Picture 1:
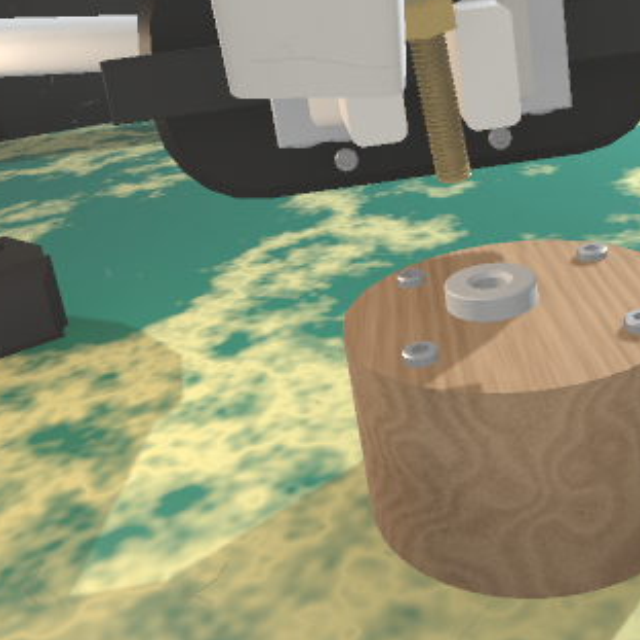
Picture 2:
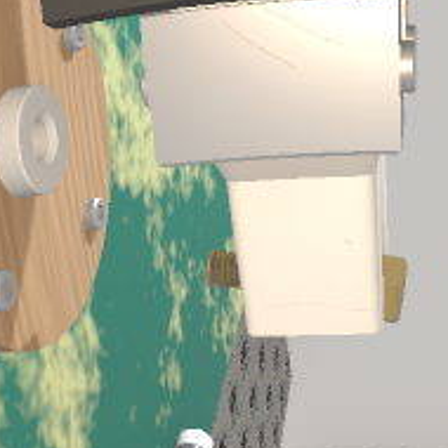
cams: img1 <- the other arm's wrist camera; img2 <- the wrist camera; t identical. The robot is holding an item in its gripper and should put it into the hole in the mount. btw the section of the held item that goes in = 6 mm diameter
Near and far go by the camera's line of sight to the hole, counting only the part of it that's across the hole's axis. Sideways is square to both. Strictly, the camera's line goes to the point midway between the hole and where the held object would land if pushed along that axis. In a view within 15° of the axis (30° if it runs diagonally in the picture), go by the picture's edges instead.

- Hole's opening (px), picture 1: (489, 279)
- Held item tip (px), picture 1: (454, 176)
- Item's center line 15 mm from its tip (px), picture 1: (437, 90)
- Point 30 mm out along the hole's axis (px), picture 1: (473, 133)
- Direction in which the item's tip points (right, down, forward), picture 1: [0.19, 0.90, 0.38]
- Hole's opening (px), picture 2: (45, 138)
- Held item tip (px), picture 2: (211, 267)
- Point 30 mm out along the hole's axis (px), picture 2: (221, 120)
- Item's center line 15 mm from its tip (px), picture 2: (306, 278)
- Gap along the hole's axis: 28.0 mm
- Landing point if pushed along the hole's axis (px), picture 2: (50, 276)
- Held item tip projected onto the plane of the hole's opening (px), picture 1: (473, 331)
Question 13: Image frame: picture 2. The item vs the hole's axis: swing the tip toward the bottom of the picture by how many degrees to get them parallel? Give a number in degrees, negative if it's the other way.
7
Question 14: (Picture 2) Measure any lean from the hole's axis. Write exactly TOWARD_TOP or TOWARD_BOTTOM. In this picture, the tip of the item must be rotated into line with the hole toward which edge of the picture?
TOWARD_BOTTOM
